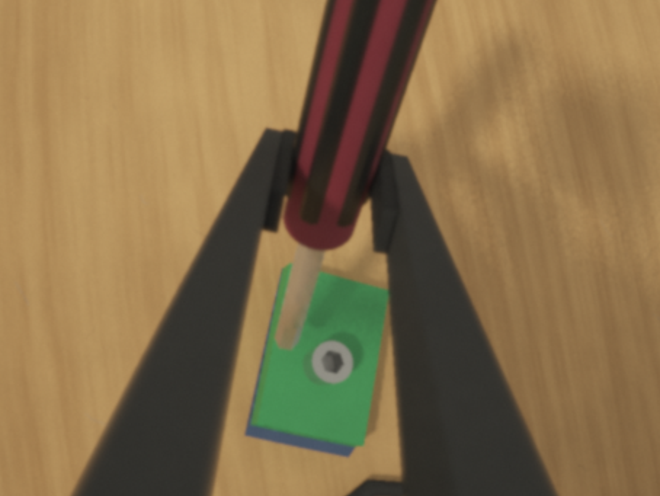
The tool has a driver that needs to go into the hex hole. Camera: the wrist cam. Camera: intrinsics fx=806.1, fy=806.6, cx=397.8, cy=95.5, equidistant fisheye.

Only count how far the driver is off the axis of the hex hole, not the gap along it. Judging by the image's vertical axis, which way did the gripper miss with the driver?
Up

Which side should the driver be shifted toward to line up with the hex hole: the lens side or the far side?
the far side

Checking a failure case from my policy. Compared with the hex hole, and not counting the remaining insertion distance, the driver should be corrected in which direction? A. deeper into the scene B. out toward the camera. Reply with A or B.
A

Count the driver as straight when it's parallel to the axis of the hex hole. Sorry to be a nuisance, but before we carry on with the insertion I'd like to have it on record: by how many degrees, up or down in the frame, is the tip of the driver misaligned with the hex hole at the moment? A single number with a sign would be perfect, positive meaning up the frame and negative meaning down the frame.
-21°

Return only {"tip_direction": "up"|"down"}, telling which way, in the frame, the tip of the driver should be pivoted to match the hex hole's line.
{"tip_direction": "up"}

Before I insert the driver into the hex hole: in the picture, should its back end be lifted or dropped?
Dropped
